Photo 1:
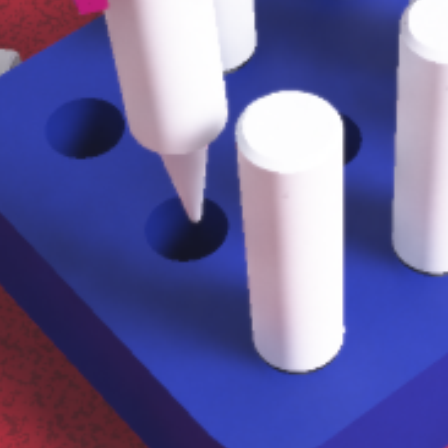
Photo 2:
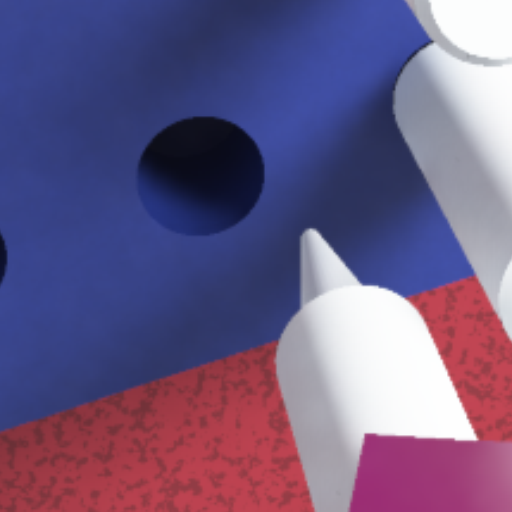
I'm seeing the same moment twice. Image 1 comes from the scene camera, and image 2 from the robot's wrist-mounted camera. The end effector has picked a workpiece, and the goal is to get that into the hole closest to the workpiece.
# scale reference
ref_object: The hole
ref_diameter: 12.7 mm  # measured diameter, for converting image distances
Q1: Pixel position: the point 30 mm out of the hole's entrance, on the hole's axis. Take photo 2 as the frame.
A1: (234, 317)

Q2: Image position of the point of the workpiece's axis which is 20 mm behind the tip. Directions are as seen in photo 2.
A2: (349, 346)

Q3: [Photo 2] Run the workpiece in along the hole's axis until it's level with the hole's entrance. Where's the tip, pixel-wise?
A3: (290, 180)

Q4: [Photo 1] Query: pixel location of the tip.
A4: (195, 216)

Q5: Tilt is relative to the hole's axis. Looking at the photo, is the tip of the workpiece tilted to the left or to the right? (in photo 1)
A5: To the right.

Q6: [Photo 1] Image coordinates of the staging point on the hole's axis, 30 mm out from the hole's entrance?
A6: (167, 88)

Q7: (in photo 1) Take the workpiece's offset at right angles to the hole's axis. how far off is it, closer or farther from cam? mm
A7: closer, 8.8 mm

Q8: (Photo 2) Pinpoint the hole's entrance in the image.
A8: (200, 176)

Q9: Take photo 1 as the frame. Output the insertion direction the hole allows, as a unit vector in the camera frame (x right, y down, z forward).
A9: [0.04, 0.53, 0.85]

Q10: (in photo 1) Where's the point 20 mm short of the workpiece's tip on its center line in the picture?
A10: (179, 123)

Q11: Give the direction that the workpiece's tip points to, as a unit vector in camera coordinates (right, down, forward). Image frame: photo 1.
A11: [0.07, 0.50, 0.86]

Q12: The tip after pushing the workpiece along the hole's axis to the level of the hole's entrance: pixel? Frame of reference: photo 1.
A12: (202, 273)

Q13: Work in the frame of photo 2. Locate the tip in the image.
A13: (310, 237)

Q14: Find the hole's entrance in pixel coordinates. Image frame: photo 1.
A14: (186, 227)

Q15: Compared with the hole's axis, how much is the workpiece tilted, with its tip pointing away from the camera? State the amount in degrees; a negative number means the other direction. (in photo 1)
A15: 1.5

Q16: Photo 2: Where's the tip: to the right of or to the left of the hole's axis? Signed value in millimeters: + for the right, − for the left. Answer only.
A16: 8.3

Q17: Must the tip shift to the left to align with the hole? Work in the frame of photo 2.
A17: yes

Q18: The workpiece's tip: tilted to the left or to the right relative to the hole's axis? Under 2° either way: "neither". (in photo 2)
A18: neither

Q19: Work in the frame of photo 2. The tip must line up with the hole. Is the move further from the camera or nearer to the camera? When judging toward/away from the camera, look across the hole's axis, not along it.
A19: nearer

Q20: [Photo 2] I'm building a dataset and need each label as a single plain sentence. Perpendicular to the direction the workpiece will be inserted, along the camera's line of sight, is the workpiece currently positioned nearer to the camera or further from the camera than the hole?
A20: It is positioned further from the camera.
